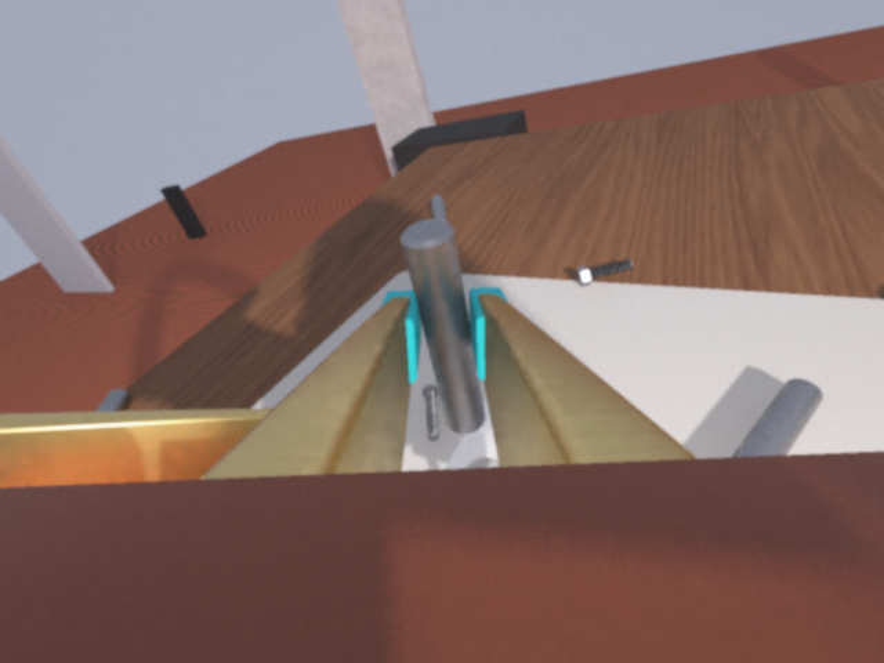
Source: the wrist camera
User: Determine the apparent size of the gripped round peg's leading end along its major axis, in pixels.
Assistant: 32
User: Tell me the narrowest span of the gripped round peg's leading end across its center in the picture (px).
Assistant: 25
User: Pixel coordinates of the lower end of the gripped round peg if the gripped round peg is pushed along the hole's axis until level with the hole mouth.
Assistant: (481, 467)
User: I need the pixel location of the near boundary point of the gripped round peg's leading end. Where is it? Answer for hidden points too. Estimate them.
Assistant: (470, 432)
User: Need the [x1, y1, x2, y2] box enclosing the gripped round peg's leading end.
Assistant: [450, 407, 482, 433]
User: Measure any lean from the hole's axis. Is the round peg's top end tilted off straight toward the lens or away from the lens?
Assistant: Toward the lens, 6 degrees.
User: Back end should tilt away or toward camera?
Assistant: away
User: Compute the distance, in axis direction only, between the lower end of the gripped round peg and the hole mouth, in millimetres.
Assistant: 27.8
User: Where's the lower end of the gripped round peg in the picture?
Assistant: (466, 420)
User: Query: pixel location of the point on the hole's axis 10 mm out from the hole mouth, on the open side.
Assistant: (477, 453)
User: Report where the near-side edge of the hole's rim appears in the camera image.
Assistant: (488, 484)
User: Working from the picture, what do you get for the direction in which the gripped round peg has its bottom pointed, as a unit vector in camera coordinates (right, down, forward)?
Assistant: [0.15, 0.77, 0.62]
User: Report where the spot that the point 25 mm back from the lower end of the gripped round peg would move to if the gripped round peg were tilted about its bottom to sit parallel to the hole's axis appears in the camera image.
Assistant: (449, 370)
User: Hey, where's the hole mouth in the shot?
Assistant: (483, 469)
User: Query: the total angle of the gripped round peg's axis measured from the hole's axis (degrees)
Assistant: 8
